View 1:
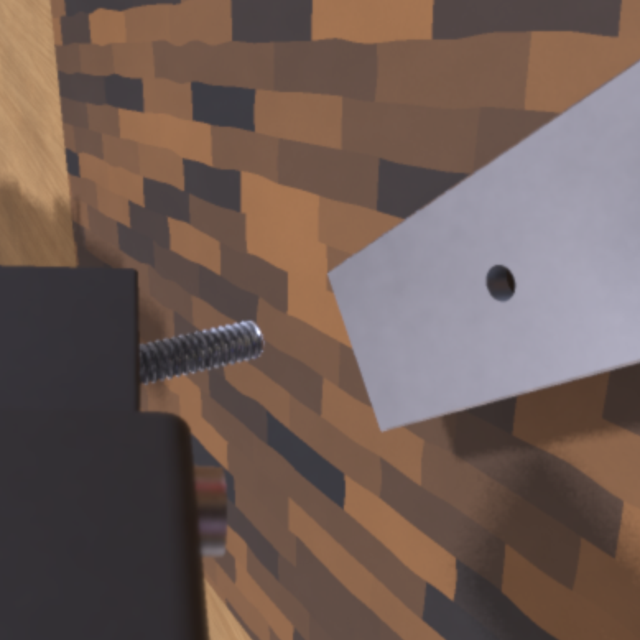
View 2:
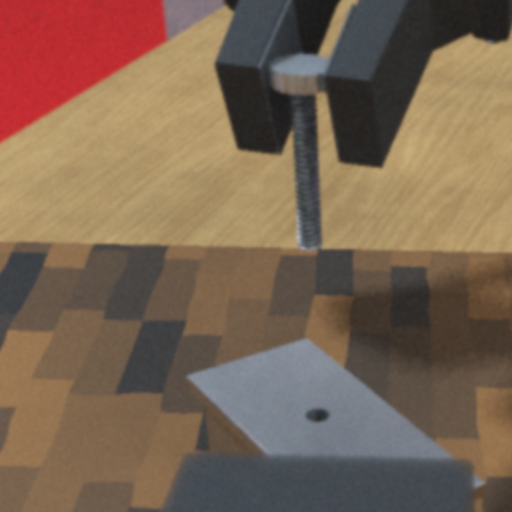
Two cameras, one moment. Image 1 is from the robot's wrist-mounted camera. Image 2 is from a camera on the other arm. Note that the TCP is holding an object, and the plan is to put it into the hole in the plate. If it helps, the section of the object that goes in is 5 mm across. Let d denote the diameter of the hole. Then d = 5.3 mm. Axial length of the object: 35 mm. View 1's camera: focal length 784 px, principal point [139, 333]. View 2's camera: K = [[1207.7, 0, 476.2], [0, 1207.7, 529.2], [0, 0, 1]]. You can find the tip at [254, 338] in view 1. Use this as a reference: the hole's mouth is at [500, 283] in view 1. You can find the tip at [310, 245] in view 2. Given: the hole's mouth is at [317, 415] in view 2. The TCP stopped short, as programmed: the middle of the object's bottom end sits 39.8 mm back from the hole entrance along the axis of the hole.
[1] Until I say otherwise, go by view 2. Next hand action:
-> It's lined up and straight, so guide it straight in.
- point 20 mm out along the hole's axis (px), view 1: [384, 309]
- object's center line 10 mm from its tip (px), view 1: [182, 355]
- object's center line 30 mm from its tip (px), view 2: [303, 92]
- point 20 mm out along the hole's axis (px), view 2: [314, 334]
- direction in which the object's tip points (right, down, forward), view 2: [-0.04, 0.78, 0.62]
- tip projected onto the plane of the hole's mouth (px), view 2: [317, 415]
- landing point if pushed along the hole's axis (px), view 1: [500, 283]
